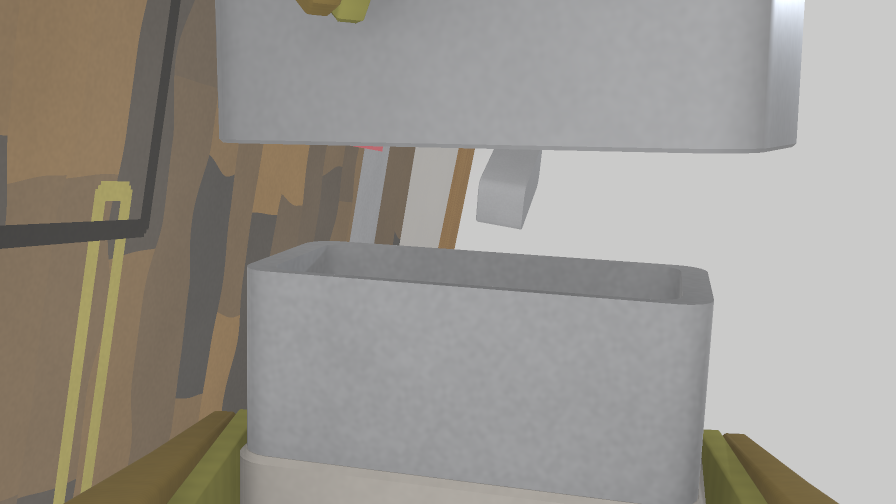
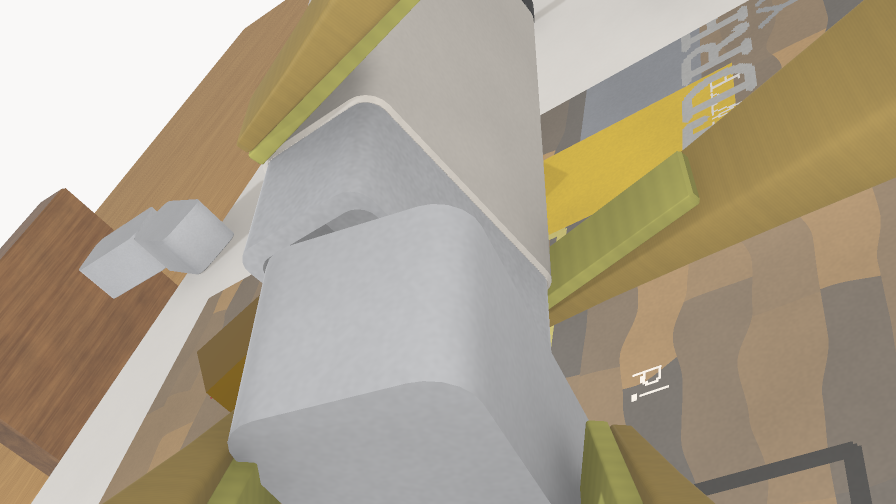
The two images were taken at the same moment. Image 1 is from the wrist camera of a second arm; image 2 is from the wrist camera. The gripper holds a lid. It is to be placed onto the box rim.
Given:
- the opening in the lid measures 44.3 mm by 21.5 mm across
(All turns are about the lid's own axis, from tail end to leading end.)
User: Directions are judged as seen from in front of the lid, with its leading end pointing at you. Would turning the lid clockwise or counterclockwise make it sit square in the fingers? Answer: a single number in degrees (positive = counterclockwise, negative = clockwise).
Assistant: 26
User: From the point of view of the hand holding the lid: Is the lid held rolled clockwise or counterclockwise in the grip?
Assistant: counterclockwise
